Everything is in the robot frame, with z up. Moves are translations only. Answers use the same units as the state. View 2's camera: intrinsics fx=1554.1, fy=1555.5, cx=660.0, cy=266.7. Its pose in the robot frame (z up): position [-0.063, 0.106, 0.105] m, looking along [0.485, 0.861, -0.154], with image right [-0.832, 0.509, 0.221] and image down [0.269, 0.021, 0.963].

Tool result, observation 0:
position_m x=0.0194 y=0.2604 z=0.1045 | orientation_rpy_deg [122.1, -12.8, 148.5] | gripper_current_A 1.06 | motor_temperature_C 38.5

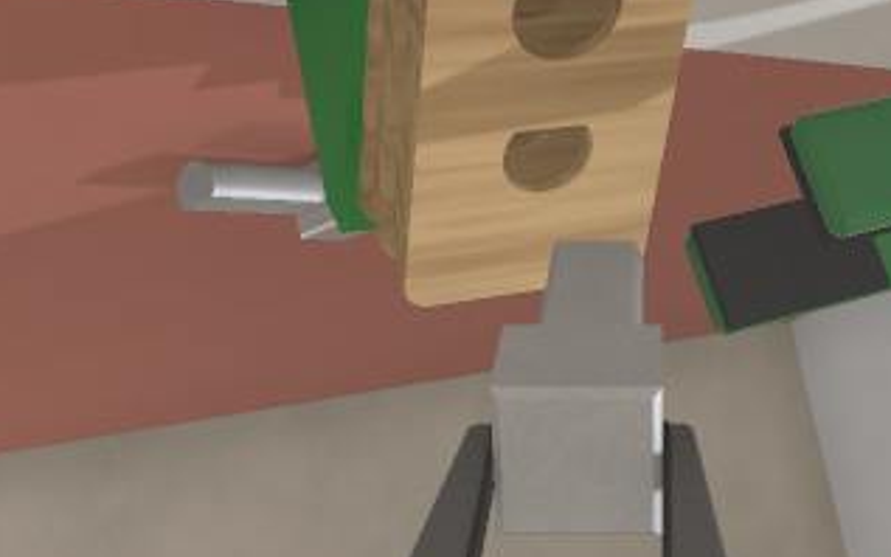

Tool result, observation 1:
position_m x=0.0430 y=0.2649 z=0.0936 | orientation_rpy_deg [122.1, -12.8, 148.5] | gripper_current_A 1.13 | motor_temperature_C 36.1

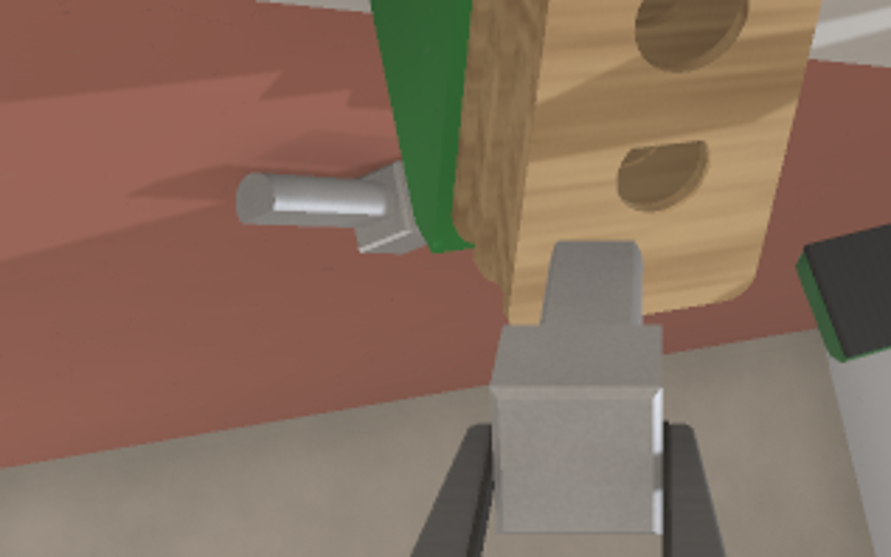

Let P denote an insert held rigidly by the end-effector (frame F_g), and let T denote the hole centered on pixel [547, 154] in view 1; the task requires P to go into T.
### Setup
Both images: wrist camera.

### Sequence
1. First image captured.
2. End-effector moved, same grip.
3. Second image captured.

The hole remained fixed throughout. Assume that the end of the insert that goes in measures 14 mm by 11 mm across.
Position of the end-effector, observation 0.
x=0.0194 y=0.2604 z=0.1045
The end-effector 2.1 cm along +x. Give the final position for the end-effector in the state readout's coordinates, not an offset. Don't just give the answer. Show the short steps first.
Now at x=0.0430 y=0.2649 z=0.0936
Move by x=0.0210 y=0.0000 z=0.0000
x: 0.0430 + 0.0210 = 0.0640
y: 0.2649 + 0.0000 = 0.2649
z: 0.0936 + 0.0000 = 0.0936
Answer: x=0.0640 y=0.2649 z=0.0936
